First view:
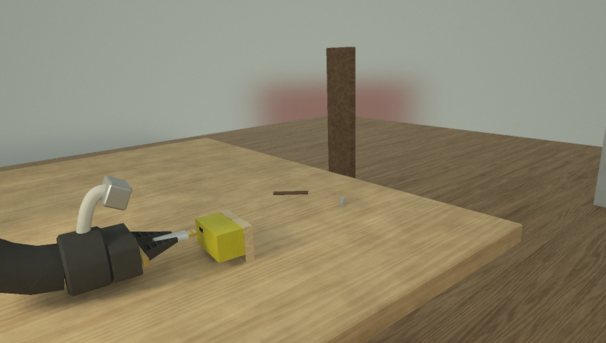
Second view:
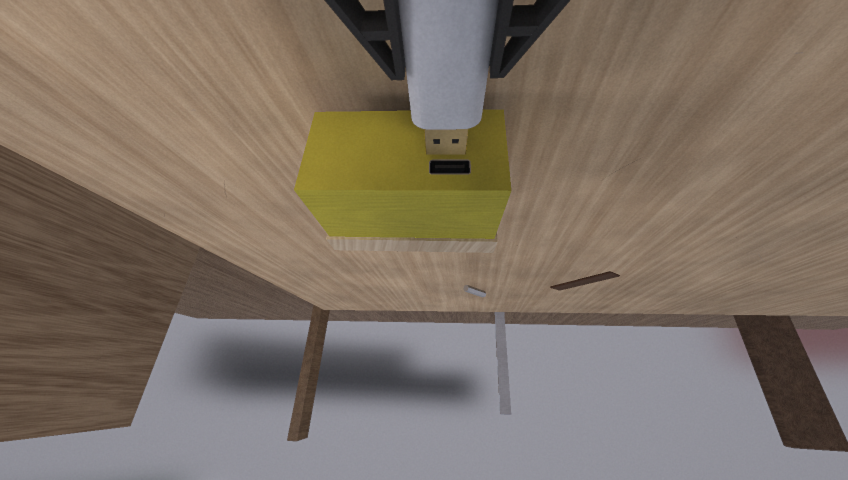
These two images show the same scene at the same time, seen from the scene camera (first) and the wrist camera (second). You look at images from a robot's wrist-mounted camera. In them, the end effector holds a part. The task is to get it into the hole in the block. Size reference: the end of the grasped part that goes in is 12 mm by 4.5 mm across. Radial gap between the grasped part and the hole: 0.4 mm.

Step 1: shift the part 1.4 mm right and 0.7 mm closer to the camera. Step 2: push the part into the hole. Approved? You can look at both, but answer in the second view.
Yes. It's already straight, so go ahead.
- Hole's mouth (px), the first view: x=201, y=229
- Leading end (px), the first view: x=195, y=232
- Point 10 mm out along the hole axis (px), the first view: x=193, y=231
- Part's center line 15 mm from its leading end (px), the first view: x=184, y=235
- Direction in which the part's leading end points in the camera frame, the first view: [0.82, -0.18, 0.54]
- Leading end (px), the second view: x=445, y=149
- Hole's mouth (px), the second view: x=449, y=167
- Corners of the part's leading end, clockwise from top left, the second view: x=426, y=143, x=465, y=143, x=465, y=155, x=425, y=155
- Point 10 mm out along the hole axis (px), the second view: x=450, y=145
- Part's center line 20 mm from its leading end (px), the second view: x=446, y=92
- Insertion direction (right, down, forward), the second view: [0.05, 0.43, 0.90]
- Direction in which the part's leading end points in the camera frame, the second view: [0.05, 0.43, 0.90]
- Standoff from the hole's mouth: 7.4 mm
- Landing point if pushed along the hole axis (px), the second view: x=445, y=165
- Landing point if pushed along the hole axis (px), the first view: x=201, y=230
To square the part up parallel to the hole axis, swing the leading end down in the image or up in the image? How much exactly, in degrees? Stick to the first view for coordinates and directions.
0.0°
